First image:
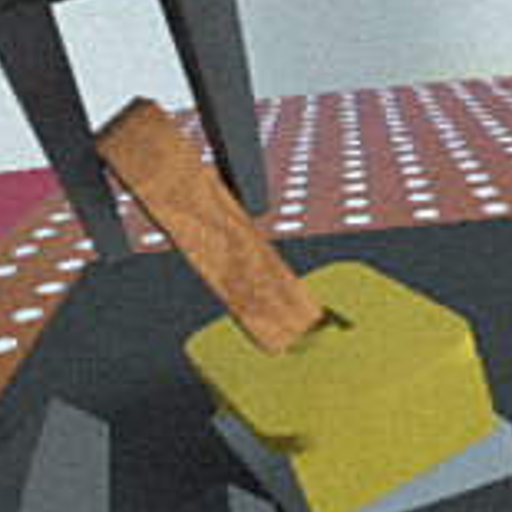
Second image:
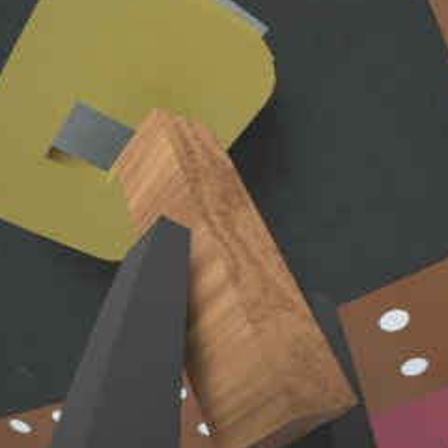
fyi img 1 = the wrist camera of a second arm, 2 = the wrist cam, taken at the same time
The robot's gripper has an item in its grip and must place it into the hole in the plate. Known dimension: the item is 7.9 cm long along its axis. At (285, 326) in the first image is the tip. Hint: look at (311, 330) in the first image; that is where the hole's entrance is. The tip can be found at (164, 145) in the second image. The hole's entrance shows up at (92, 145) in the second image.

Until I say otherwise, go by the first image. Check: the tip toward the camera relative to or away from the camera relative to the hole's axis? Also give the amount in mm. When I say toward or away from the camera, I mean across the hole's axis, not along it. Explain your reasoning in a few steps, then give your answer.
The first image: tip at (285, 326), hole at (311, 330)
The second image: tip at (164, 145), hole at (92, 145)
Let g be the gap along the axis, d the offset away from the first image's camera, and s the offset to the right in the first image
s ≈ -7.2 mm
In the first image it looks 3.9 mm out along the axis: 0.9 g + 0.44 d + 0.01 s = 3.9
In the second image it looks 18.8 mm across the axis (right is positive): -0.62 d - 0.79 s = 18.8
Solving: g = 14.8 mm, d = -21.1 mm
Final answer: 21.1 mm toward
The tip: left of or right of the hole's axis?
left
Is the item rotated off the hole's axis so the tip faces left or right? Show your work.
Tip at (285, 326)
50 mm back along its center line: (182, 200)
If it were straight, that would be at (225, 173)
The difference has a component of 48.6 px left
At about 3.63 px/mm, that's 48.6 / 3.63 = 13.4 mm
Its tail end leans asin(13.4 / 50) = 16° that way, so its tip points right
Final answer: right
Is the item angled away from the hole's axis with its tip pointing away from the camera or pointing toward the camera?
away
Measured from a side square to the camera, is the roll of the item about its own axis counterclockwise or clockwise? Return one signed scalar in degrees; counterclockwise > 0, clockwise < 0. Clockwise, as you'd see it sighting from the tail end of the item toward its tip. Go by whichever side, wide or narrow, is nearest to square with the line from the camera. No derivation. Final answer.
7
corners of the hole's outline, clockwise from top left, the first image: (269, 335), (326, 306), (356, 325), (295, 357)
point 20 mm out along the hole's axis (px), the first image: (291, 276)
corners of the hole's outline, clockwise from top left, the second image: (77, 100), (143, 134), (107, 185), (44, 156)
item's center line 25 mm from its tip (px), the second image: (194, 216)
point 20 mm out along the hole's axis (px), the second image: (88, 187)
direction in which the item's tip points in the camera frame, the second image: [-0.38, -0.70, 0.61]
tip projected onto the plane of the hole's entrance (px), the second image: (161, 117)
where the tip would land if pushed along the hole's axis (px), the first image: (301, 367)
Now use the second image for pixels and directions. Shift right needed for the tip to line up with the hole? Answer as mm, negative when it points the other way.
-20.1
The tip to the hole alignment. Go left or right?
left
